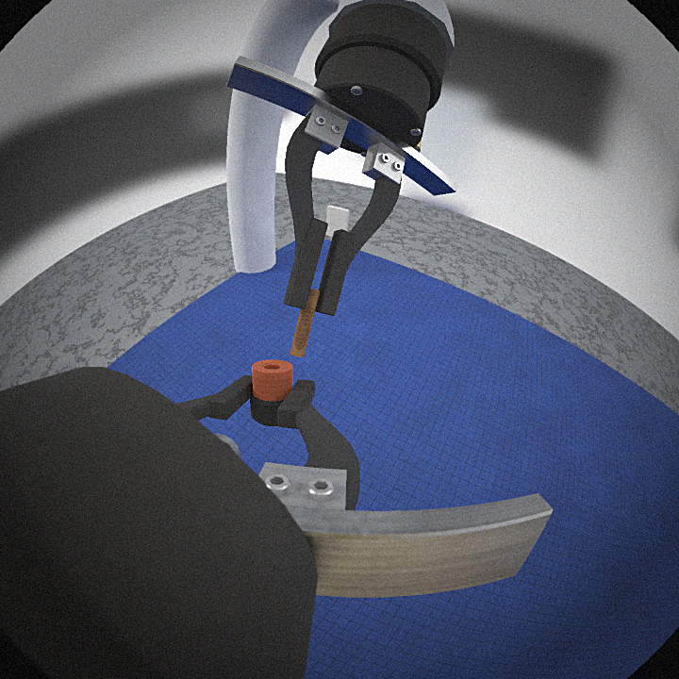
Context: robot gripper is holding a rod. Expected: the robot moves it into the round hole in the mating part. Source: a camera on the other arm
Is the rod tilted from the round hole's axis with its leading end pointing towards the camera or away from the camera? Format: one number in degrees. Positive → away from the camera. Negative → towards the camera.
-4
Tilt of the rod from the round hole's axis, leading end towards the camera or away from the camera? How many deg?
Towards, 4°
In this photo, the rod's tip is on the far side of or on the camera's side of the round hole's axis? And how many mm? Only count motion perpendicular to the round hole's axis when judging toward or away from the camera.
Far side, 5.2 mm
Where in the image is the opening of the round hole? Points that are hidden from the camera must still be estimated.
[272, 365]
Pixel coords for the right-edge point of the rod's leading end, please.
[303, 356]
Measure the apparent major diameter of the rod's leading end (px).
14 px
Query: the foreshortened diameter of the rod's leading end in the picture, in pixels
3 px
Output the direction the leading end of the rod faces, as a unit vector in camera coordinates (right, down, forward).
[-0.25, 0.96, 0.11]
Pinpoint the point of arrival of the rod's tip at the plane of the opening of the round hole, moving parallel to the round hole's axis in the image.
[296, 362]
